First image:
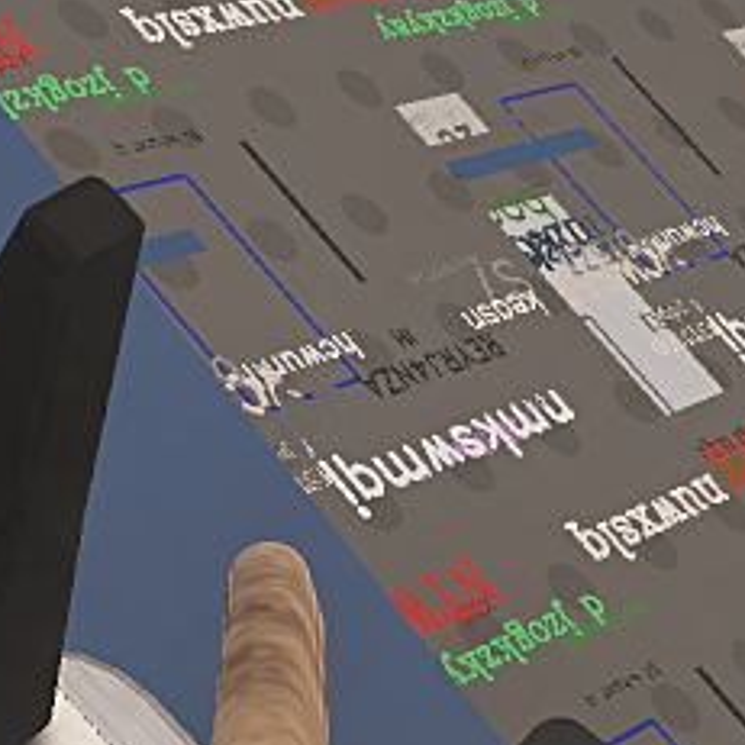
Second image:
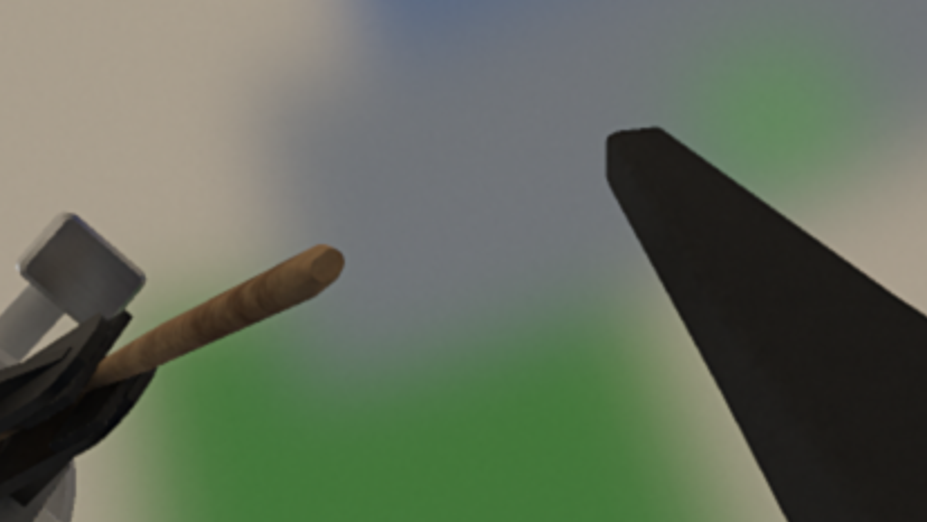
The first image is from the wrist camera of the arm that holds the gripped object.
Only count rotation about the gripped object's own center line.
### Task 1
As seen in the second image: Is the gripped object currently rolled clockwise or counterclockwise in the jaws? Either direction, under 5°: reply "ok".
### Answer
clockwise
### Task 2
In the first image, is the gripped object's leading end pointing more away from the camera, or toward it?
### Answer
away
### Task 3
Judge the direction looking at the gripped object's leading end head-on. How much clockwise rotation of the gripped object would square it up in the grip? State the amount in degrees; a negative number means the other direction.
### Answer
-16
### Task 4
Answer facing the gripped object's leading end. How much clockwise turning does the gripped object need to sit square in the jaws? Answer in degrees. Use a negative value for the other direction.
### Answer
-16
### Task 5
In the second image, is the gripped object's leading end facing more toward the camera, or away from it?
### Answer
toward
